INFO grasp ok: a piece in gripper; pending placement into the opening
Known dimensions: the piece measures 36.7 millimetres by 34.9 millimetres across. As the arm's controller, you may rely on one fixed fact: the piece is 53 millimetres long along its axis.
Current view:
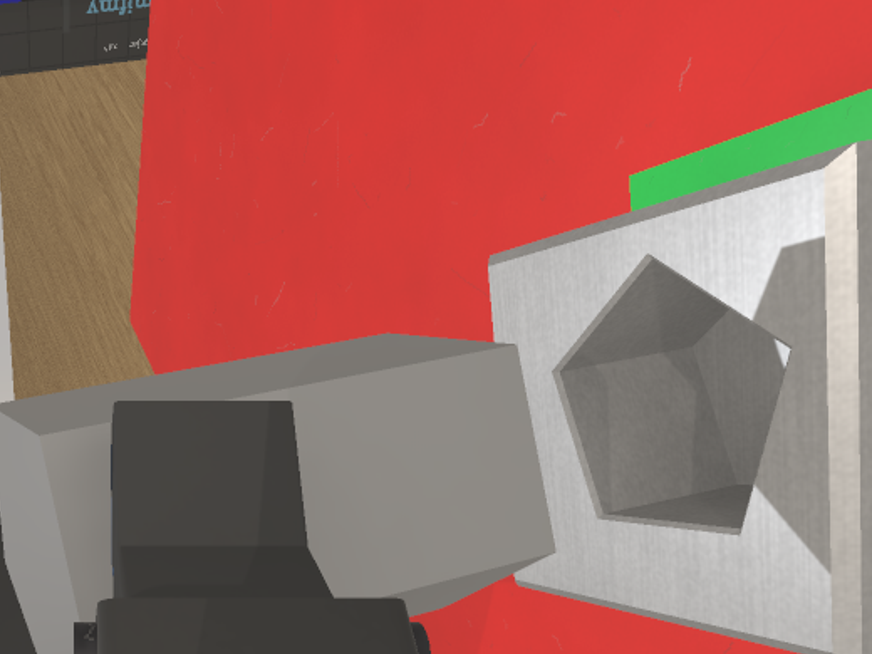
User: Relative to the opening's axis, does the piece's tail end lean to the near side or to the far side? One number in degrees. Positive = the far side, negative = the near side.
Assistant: -5

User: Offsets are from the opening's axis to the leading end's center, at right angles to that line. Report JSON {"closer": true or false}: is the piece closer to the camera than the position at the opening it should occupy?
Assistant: {"closer": true}

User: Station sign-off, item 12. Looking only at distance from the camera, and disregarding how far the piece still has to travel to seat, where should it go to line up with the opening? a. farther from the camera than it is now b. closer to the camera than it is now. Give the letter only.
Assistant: a

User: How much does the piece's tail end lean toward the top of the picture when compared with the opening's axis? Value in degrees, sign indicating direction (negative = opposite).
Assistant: -1

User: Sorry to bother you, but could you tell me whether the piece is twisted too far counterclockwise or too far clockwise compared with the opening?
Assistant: Counterclockwise

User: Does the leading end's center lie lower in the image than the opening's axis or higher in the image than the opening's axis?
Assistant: Lower

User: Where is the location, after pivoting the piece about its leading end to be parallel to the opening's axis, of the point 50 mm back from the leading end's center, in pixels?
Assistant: (53, 545)

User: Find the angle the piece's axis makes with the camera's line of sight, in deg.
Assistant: 53 degrees

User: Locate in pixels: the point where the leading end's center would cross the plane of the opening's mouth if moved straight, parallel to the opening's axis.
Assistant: (690, 416)

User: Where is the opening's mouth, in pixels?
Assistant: (655, 407)

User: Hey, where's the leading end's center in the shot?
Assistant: (443, 466)

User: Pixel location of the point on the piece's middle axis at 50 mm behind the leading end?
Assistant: (61, 552)

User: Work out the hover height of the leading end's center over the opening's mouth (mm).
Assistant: 36 mm
